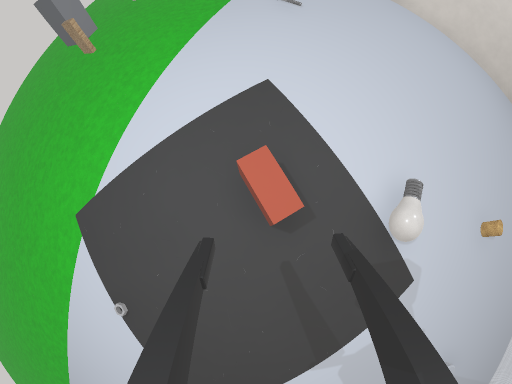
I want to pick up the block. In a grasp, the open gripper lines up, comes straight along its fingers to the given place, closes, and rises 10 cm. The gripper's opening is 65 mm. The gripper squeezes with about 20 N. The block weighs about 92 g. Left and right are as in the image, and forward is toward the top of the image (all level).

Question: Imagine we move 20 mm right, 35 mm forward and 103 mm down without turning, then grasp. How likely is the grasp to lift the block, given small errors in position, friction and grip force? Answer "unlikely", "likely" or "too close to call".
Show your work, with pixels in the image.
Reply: Open fingertips: (253, 205) and (313, 204)
Their height above the table: 13 mm
Way in: clear.
The fingers overlap it by 39 mm from their tips.
Width at the pads: 41 mm
Once gripped, the pads press on it about 10° from head-on.
Weight: about 92 g
Center of mass: (268, 188)
The pads can hold that.
Answer: likely
